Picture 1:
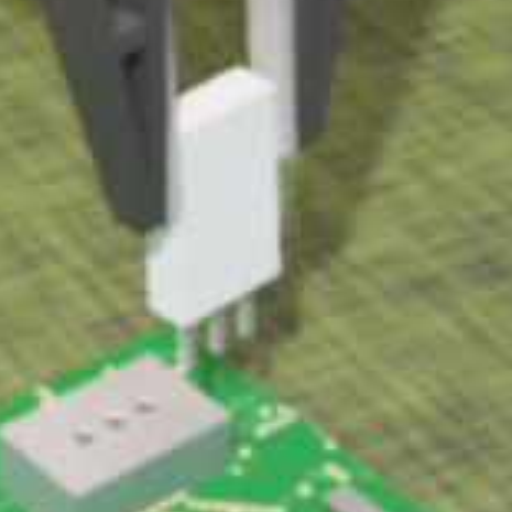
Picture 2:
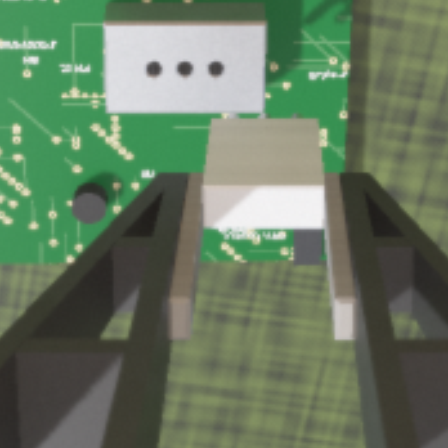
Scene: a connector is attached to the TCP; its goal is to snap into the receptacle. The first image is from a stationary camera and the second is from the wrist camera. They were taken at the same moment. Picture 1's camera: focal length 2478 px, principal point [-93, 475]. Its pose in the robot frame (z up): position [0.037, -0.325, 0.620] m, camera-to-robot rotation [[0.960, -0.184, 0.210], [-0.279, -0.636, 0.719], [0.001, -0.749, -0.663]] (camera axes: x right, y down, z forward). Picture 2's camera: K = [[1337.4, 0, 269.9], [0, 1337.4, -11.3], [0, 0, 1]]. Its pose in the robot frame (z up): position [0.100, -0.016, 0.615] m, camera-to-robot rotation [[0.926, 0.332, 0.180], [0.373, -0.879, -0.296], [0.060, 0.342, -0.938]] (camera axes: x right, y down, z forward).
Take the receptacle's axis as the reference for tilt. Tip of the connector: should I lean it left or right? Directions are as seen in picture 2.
Left.
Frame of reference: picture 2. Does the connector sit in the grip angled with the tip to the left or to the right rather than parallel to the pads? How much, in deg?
0 degrees
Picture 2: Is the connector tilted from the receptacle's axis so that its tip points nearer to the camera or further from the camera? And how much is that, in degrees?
7 degrees further
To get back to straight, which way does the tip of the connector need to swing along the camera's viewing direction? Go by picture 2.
Toward the camera
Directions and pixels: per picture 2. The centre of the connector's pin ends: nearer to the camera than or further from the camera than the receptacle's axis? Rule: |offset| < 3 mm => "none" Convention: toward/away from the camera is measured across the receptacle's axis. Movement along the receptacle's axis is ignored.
further
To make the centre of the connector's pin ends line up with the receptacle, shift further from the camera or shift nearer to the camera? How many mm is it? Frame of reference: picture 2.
5.5 mm nearer
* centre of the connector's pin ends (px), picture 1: [217, 347]
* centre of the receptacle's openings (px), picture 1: [114, 420]
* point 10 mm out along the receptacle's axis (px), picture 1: [119, 360]
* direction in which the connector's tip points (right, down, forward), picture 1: [0.12, 0.78, 0.62]
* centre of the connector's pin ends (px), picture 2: [264, 118]
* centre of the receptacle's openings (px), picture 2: [185, 69]
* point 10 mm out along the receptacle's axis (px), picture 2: [185, 94]
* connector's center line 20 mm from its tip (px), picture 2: [264, 163]
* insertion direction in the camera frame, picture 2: [-0.06, -0.34, 0.94]
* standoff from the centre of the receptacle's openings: 9.1 mm
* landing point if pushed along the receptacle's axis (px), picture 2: [261, 94]
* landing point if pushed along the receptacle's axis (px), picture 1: [211, 401]
